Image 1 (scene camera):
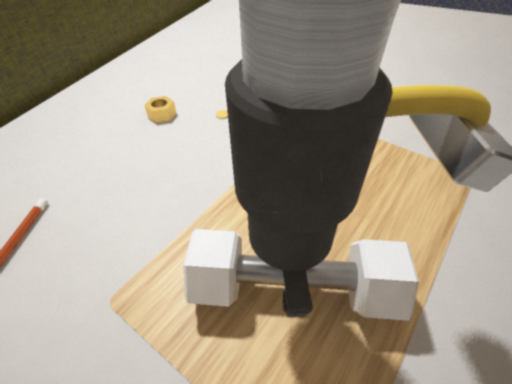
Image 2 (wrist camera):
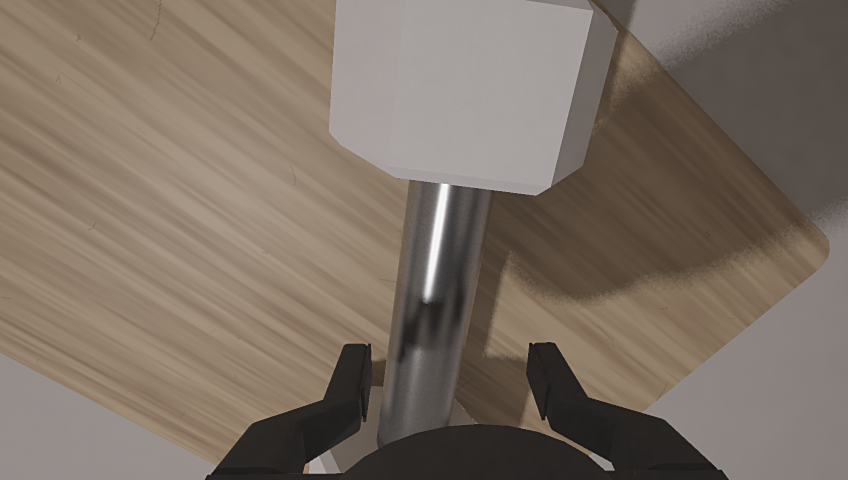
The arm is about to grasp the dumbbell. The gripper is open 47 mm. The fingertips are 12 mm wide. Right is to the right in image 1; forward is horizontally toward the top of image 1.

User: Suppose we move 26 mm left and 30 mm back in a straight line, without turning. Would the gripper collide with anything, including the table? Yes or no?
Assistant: Yes
